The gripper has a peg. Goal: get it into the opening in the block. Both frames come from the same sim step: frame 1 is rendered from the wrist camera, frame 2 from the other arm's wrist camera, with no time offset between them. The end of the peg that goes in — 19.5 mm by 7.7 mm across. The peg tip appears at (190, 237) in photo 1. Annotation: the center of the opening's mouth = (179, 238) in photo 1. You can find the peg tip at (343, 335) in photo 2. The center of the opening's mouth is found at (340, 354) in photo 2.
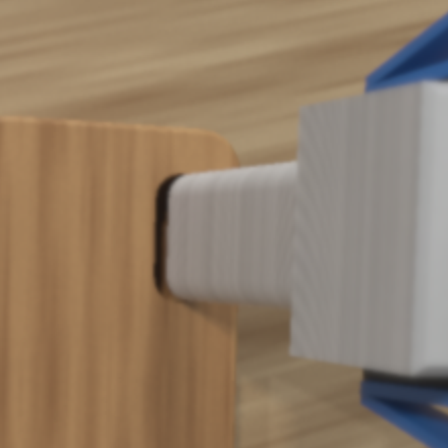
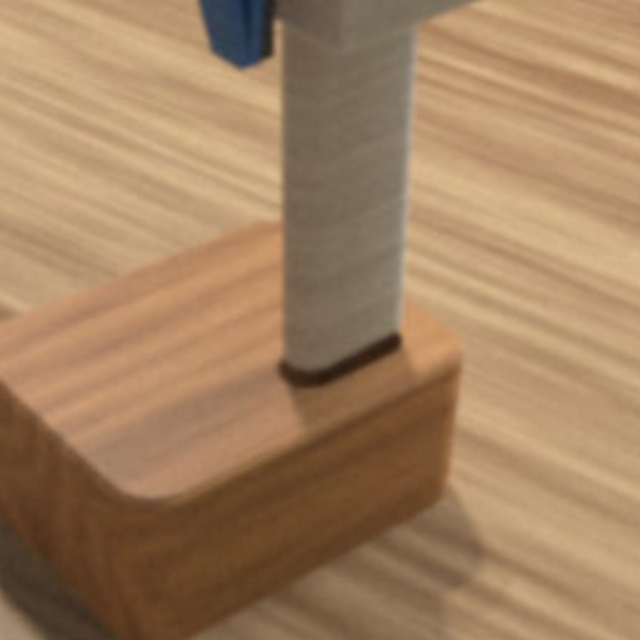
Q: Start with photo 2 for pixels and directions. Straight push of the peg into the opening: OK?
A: Yes. It's lined up and straight, so push it straight in.
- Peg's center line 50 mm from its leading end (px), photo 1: (383, 235)
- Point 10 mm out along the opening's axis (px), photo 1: (208, 235)
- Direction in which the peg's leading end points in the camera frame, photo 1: [-0.27, -0.05, 0.96]
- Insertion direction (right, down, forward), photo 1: [-0.28, -0.01, 0.96]
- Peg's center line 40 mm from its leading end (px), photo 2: (349, 78)
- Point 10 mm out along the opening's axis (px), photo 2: (344, 295)
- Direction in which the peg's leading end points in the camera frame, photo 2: [-0.01, 0.76, 0.65]
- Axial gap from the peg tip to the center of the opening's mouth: 3.4 mm
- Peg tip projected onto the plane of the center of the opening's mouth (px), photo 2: (342, 355)
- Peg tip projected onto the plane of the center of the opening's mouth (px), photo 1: (181, 238)
